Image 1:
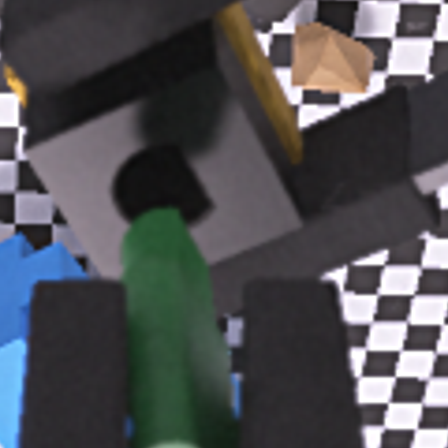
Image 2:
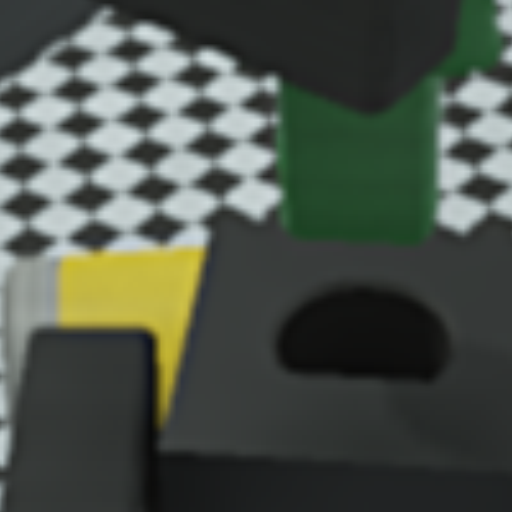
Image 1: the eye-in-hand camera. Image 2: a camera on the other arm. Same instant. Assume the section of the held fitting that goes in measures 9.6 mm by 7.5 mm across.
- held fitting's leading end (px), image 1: [167, 244]
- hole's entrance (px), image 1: [166, 189]
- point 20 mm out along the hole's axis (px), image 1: [177, 305]
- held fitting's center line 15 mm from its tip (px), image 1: [177, 337]
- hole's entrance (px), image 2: [363, 337]
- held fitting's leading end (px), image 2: [359, 215]
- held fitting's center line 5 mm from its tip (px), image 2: [358, 147]
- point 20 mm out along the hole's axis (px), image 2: [364, 69]
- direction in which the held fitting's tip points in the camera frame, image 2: [0.02, 0.75, 0.66]
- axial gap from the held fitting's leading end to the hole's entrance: 9 mm
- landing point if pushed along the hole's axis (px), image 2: [359, 331]
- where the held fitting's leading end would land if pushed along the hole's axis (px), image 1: [163, 194]
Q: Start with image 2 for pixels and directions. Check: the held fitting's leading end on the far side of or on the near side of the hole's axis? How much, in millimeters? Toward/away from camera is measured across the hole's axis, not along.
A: far side, 1 mm
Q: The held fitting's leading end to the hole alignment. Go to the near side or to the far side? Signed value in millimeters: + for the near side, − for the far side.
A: 1
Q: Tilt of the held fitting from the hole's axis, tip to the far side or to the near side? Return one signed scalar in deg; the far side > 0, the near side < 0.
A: 0
